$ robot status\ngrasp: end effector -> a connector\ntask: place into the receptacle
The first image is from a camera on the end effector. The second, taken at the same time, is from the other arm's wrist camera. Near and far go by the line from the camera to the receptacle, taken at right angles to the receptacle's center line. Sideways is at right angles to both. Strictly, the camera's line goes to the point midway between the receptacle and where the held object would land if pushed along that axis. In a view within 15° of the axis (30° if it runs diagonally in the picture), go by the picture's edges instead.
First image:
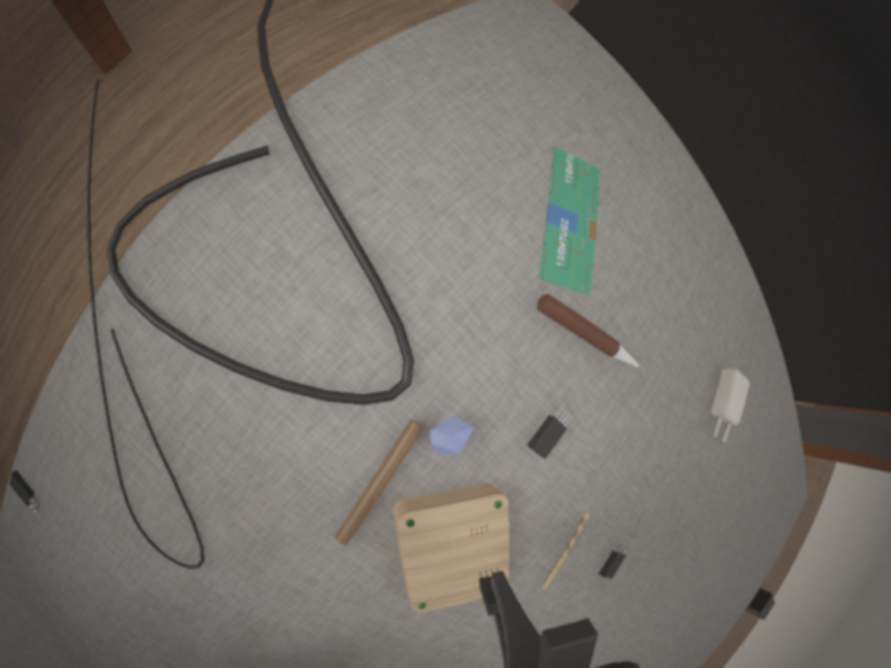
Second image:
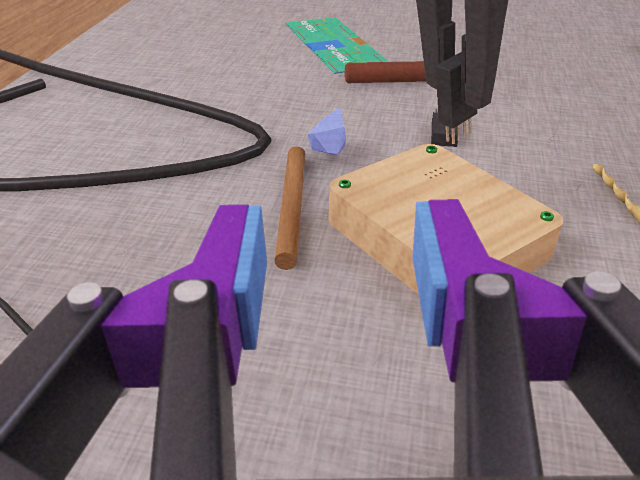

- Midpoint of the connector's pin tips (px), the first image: (488,572)
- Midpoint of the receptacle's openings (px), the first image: (479,530)
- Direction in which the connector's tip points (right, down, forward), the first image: [-0.09, 0.06, 0.99]
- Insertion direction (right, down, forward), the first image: [-0.28, 0.00, 0.96]
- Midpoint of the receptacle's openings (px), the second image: (436,172)
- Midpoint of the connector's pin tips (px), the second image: (459,136)
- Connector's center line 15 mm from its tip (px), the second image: (457,95)
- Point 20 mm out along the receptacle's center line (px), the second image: (443,122)
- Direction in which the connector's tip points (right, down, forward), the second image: [0.18, 0.75, 0.64]
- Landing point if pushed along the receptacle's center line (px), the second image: (450,189)
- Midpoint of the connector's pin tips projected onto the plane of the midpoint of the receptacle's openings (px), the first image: (472,549)

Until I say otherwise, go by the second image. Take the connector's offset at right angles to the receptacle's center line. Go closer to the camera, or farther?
Farther.

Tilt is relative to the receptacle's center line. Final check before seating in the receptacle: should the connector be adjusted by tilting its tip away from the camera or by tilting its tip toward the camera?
It should be adjusted by tilting its tip 5° toward the camera.

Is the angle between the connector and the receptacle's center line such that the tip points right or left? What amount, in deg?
10° right

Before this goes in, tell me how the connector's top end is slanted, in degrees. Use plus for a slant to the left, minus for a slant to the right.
+10°
